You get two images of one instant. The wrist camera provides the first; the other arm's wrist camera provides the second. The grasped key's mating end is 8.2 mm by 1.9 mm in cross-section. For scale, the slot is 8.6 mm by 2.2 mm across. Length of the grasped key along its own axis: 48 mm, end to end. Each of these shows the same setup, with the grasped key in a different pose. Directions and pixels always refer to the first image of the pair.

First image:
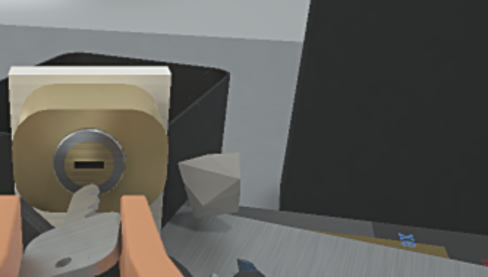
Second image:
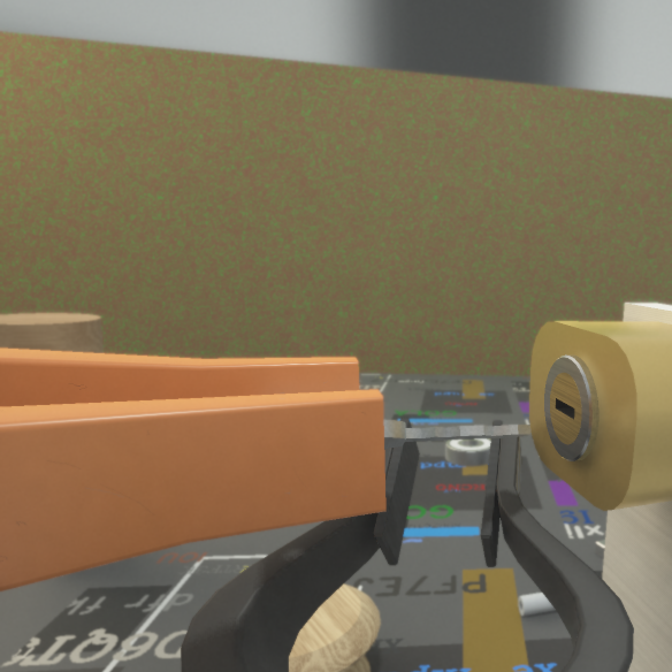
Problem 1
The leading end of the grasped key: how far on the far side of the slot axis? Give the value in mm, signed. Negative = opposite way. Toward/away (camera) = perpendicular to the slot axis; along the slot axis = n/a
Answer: 3.9
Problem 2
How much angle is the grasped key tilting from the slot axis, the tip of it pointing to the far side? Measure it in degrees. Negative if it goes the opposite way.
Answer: 1
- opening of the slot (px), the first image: [89, 164]

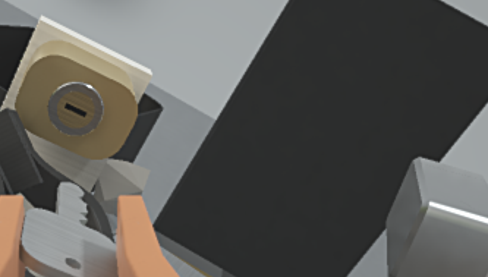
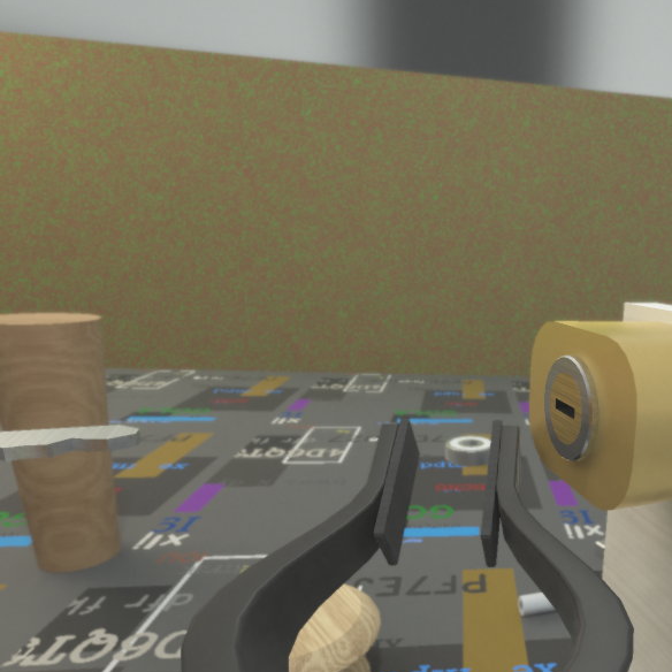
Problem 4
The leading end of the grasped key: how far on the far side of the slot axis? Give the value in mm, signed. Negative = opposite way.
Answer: -0.1
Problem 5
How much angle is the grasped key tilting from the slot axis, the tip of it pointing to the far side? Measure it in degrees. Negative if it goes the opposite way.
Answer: 0
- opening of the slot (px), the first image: [75, 110]

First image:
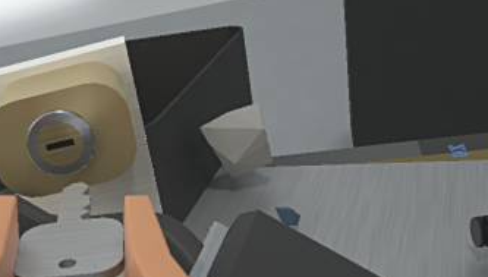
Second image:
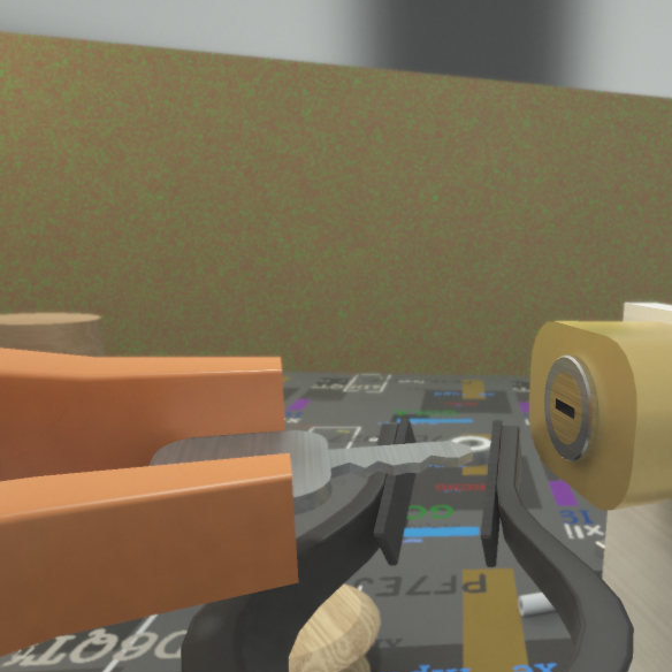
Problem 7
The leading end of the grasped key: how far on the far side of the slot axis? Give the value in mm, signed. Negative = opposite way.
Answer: 3.8
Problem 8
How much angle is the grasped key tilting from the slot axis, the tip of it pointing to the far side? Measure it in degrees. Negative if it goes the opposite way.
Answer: -1
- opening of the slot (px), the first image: [60, 144]

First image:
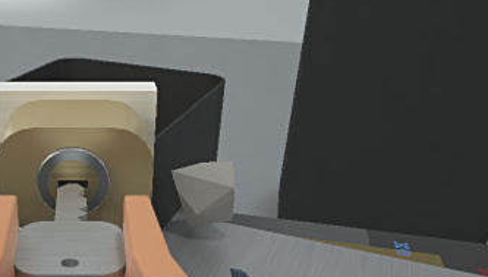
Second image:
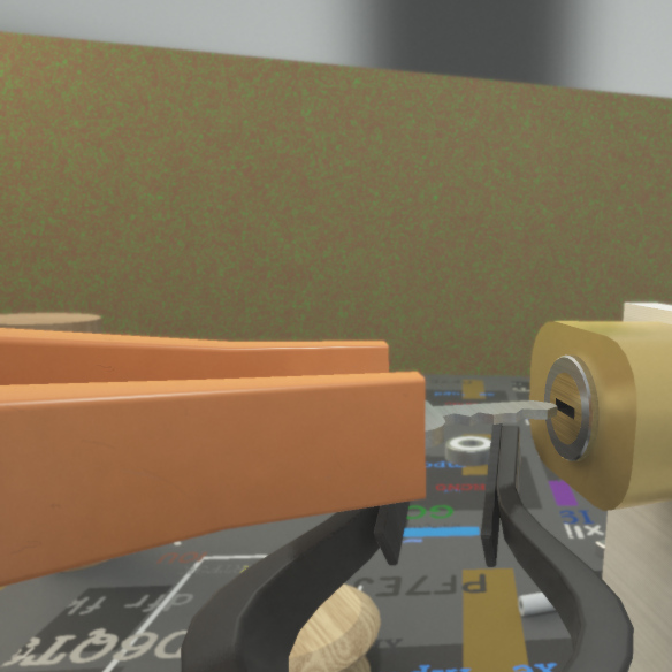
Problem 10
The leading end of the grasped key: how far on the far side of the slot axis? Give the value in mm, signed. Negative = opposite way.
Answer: 0.0
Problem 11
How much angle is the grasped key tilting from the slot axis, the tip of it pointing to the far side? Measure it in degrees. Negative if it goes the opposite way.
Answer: 0
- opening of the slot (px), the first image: [72, 183]
